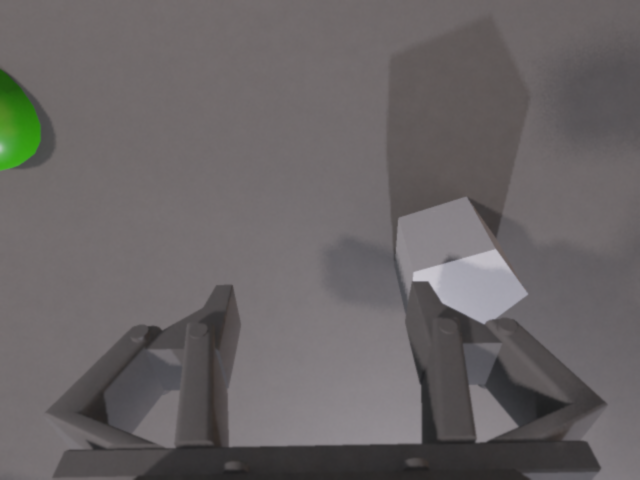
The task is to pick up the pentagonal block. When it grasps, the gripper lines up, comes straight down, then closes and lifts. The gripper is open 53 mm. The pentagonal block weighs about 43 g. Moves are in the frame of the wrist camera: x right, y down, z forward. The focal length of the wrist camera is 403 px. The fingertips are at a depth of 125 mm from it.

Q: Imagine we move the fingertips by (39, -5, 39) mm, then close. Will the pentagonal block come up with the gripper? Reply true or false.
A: false
